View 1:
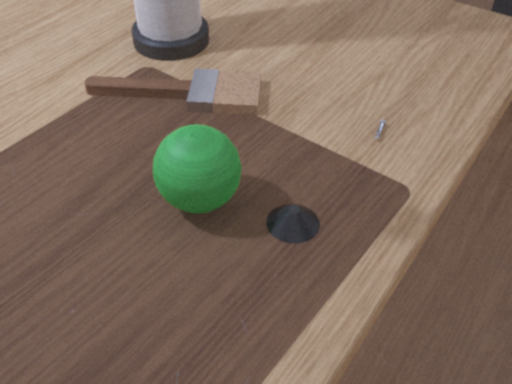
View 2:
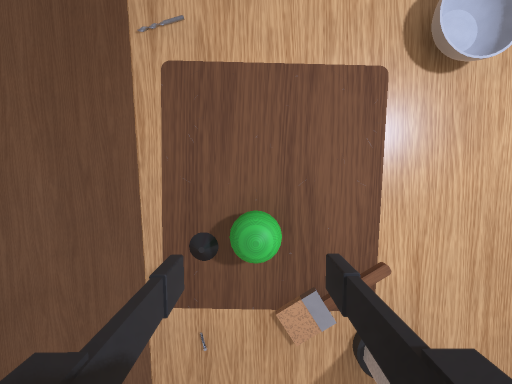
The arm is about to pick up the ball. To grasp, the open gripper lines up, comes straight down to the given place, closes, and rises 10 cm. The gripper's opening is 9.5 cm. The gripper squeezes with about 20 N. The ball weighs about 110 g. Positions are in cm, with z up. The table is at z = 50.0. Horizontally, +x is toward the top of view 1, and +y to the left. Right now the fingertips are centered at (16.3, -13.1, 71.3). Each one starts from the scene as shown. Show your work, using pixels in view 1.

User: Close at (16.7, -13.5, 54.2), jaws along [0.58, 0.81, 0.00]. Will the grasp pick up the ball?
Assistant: Open fingertips: (141, 152) and (233, 200)
Their height above the table: 4.2 cm
Way in: clear.
The fingers overlap it by 2.9 cm from their tips.
Width at the pads: 6.7 cm
Once gripped, the pads press on it about 15° from head-on.
Weight: about 110 g
Center of mass: (197, 169), 1.6 cm horizontally from the middle of where it's gripped
The pads can hold that.
Answer: Yes.

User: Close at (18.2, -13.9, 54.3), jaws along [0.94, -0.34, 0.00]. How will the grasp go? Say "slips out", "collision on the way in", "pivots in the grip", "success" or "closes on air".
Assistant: Open fingertips: (165, 200) and (214, 126)
Their height above the table: 4.3 cm
Way in: clear.
The fingers overlap it by 2.8 cm from their tips.
Width at the pads: 6.8 cm
Once gripped, the pads press on it about 10° from head-on.
Weight: about 110 g
Center of mass: (197, 169), 0.4 cm horizontally from the middle of where it's gripped
The pads can hold that.
Answer: success
